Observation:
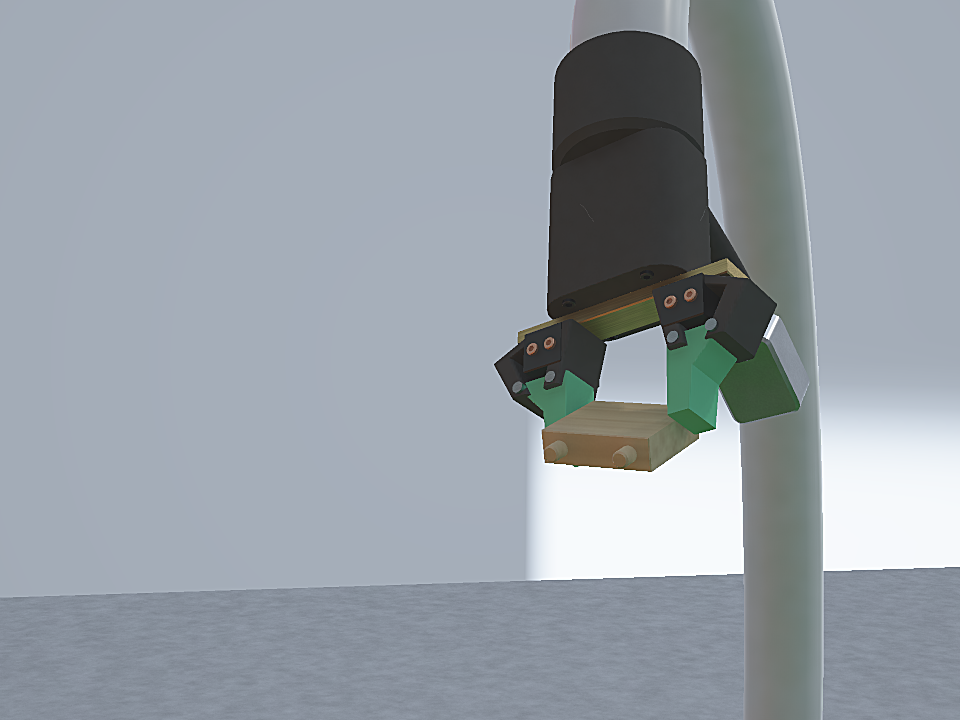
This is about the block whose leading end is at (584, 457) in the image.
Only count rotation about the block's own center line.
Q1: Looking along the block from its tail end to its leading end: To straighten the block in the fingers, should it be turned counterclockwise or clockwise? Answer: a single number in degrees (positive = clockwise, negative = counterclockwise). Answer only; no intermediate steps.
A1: 18

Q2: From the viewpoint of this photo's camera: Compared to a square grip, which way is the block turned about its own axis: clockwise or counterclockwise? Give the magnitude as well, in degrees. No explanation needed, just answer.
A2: 18° clockwise
